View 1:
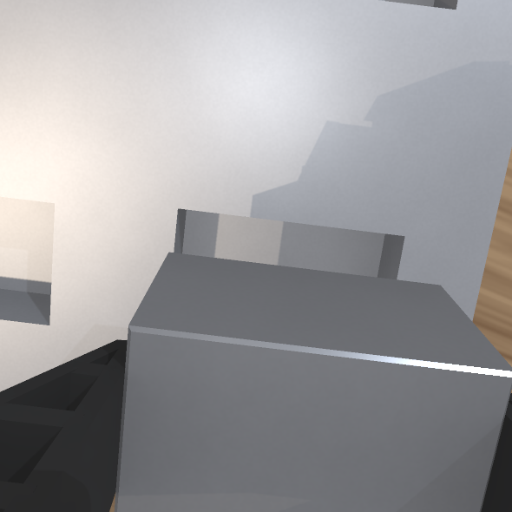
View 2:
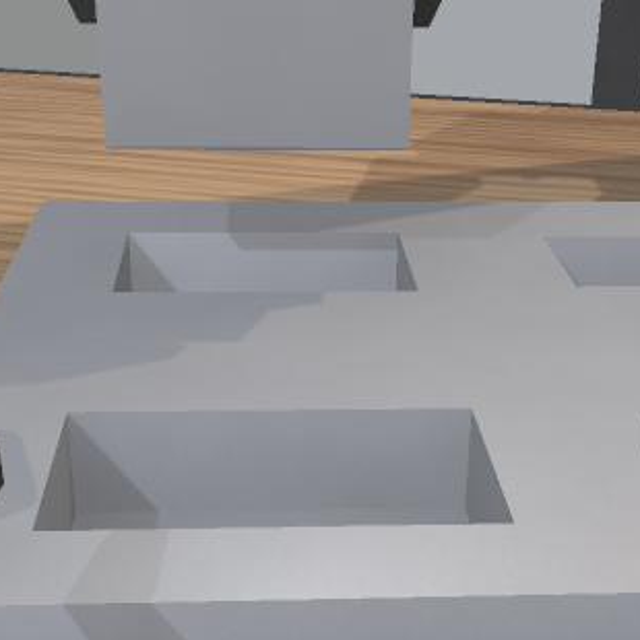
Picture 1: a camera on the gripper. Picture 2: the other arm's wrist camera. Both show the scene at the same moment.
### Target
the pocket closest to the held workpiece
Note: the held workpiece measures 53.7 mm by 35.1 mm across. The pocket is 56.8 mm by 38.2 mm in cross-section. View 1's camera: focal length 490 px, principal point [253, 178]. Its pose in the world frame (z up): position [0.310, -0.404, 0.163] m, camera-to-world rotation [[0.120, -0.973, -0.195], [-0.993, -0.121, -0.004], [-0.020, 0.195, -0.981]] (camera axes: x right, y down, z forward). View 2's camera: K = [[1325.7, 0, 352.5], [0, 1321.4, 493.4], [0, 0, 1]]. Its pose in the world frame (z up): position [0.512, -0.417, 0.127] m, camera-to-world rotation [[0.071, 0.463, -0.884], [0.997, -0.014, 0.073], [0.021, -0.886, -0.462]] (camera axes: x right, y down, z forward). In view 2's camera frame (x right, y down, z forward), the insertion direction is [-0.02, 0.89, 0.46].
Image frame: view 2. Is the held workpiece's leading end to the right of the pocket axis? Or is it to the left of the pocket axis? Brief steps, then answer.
Leading end at [257, 129], pocket at [265, 260]
Gap along the axis ≈ 25.8 mm
Pushed straight in, it lands at [258, 260]
Its miss has a component of 6.7 px to the left
Scale that way ≈ 5.05 px/mm
Offset = 6.7 / 5.05 = 1.3 mm
=> Left
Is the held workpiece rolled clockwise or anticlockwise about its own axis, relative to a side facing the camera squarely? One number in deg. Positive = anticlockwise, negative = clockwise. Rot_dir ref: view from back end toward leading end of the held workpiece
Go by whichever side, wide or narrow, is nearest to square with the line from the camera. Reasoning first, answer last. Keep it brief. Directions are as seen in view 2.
Across its leading end, its midline runs from [117, 128] to [395, 129]
Square to the camera, that would run from [117, 128] to [395, 130]
So it's rolled about 0°
=> 0
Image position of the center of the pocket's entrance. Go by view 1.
[281, 293]
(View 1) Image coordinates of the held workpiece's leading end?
[292, 348]
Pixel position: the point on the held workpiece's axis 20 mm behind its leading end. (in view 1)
[299, 413]
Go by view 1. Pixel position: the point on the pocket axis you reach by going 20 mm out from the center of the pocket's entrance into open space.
[284, 333]
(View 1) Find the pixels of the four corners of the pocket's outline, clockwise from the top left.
[177, 208], [405, 236], [378, 374], [164, 348]
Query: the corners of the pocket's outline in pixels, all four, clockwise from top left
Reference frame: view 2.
[128, 232], [398, 232], [418, 291], [112, 292]
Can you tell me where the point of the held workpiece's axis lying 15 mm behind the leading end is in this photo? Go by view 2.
[256, 46]
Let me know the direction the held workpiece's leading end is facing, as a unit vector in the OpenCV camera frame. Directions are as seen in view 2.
[-0.02, 0.89, 0.46]
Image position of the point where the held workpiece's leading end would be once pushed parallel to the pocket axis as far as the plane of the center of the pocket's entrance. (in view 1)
[286, 294]
